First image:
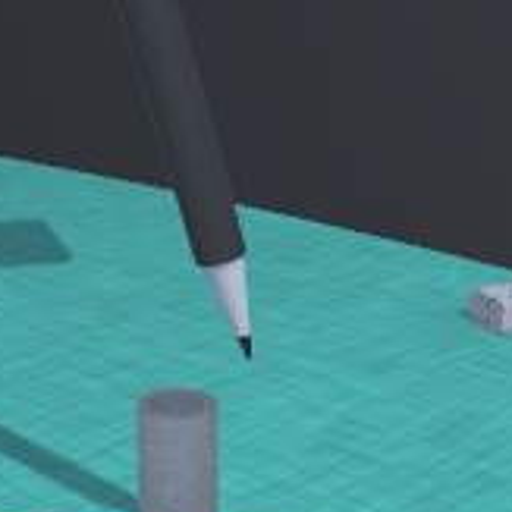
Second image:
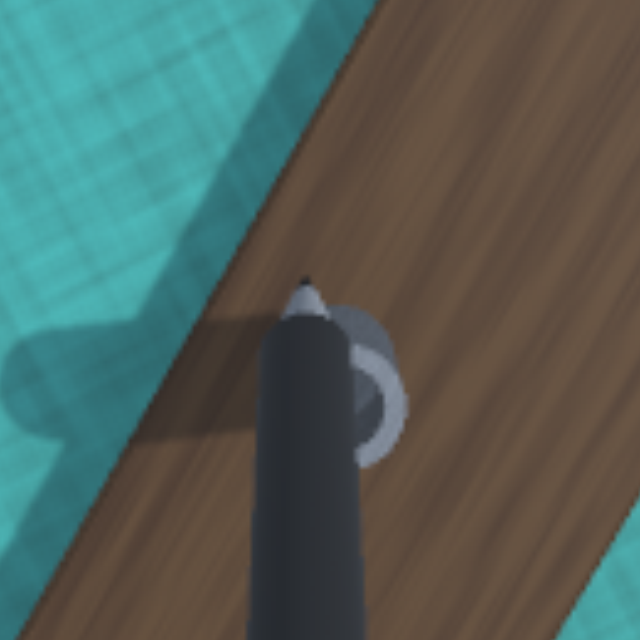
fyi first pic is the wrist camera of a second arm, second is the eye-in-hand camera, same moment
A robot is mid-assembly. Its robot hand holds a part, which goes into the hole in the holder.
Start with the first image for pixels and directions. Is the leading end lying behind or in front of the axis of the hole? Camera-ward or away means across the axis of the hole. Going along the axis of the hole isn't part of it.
Behind

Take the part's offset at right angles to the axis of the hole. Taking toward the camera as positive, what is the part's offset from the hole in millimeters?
-7.9 mm

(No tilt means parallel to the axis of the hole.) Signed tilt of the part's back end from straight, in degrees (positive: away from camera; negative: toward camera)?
-5°

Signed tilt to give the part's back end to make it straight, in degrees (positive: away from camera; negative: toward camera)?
+5°

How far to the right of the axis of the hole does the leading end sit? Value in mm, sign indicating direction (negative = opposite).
12.5

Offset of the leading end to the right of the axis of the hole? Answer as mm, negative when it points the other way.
12.5

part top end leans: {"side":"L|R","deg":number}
{"side":"L","deg":15}

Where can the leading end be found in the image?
(249, 358)

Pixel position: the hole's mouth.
(177, 402)

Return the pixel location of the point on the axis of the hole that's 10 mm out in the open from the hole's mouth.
(176, 347)

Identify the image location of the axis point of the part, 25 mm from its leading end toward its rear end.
(212, 227)

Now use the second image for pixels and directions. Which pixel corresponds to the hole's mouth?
(341, 407)

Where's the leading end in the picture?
(305, 280)

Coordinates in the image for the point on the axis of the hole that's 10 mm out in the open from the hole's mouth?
(342, 423)

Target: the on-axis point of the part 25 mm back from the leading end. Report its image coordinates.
(305, 377)

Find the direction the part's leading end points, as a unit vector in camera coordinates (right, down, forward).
[-0.01, -0.37, 0.93]

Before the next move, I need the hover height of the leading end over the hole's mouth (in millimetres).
5.2 mm

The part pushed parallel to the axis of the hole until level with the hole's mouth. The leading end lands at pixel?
(305, 275)

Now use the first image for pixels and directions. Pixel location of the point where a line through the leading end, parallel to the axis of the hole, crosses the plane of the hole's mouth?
(249, 386)

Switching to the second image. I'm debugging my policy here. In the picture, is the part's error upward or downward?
Upward

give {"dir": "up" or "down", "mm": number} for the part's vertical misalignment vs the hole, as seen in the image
{"dir": "up", "mm": 14.3}

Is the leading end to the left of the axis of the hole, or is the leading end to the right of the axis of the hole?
Left

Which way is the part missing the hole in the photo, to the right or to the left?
It's missing it to the left.
